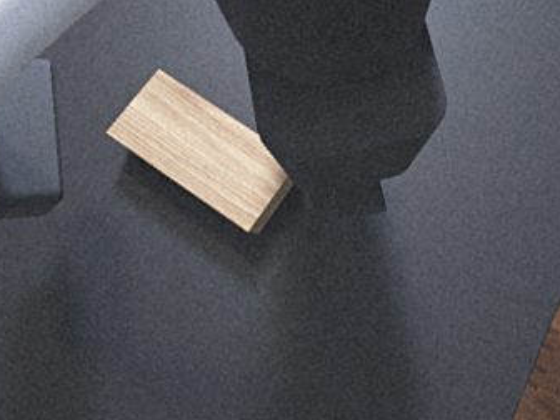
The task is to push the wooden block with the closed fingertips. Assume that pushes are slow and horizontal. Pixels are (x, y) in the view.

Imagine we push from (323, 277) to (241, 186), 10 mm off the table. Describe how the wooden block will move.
It slides along with almost no turn.
